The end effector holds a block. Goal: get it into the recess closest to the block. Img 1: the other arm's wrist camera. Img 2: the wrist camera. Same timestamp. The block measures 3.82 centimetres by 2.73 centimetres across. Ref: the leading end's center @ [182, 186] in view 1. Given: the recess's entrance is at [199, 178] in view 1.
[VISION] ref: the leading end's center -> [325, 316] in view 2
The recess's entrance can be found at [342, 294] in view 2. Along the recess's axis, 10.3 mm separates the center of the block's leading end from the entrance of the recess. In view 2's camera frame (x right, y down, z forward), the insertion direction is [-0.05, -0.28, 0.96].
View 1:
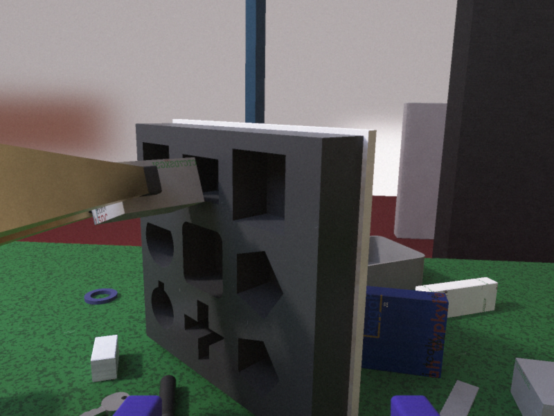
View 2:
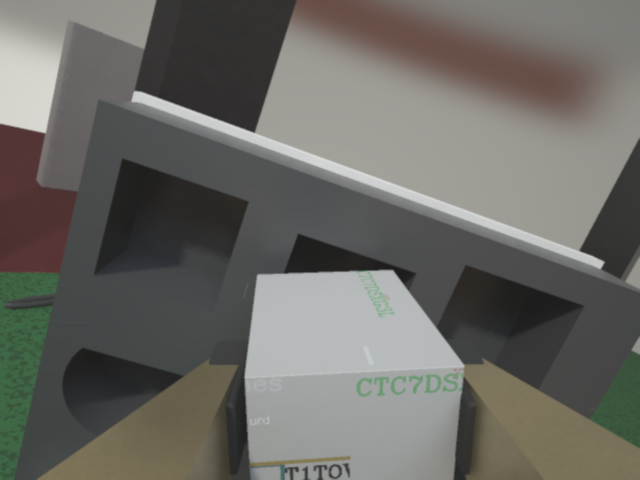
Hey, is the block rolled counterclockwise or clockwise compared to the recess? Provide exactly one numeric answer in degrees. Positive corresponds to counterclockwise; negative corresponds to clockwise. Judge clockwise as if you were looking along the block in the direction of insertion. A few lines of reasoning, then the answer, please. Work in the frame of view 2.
Across its leading end, its midline runs from [259, 319] to [390, 314]
Matched to the recess, that would run from [262, 298] to [385, 334]
So it's rolled about 20° counterclockwise
Answer: 20
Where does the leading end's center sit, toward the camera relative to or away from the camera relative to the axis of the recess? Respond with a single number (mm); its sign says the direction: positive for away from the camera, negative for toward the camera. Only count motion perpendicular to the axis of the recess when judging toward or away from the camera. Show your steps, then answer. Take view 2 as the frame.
View 2: leading end at [325, 316], recess at [342, 294]
View 1: leading end at [182, 186], recess at [199, 178]
Let g be the gap along the axis, d the offset away from view 2's camera, and s the offset to the right in view 2
s ≈ -6.2 mm
In view 2 it looks 5.1 mm out along the axis: 0.39 g + 0.92 d + 0.05 s = 5.1
In view 1 it looks 11.5 mm out along the axis: 0.82 g - 0.19 d - 0.53 s = 11.5
Solving: g = 10.4 mm, d = 1.5 mm
Answer: 1.5
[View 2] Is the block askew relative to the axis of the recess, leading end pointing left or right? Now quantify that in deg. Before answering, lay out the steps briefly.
Leading end at [325, 316]
50 mm back along its center line: [354, 432]
If it were straight, that would be at [343, 434]
The difference has a component of 10.7 px right
At about 5.45 px/mm, that's 10.7 / 5.45 = 2.0 mm
Its tail end leans asin(2.0 / 50) = 2° that way, so its leading end points left
Answer: Left, 2°
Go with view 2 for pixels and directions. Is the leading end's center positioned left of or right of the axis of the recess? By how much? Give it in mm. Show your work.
Leading end at [325, 316], recess at [342, 294]
Gap along the axis ≈ 10.3 mm
Pushed straight in, it lands at [323, 302]
Its miss has a component of 20.0 px left
Scale that way ≈ 3.22 px/mm
Offset = 20.0 / 3.22 = 6.2 mm
Answer: Left, 6.2 mm
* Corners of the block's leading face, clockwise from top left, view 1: [162, 172], [194, 157], [204, 201], [171, 212]
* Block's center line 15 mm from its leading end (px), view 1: [161, 188]
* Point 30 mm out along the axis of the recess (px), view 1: [157, 183]
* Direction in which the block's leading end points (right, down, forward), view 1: [0.68, -0.13, 0.72]
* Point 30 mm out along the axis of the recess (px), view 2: [354, 340]
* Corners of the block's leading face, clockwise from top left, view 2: [257, 274], [392, 270], [388, 355], [261, 362]
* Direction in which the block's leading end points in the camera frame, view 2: [-0.09, -0.27, 0.96]
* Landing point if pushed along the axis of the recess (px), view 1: [196, 184]
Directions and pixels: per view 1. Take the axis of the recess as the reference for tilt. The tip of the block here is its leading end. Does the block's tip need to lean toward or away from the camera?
It needs to lean toward the camera.
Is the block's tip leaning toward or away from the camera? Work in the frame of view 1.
It's leaning away from the camera.
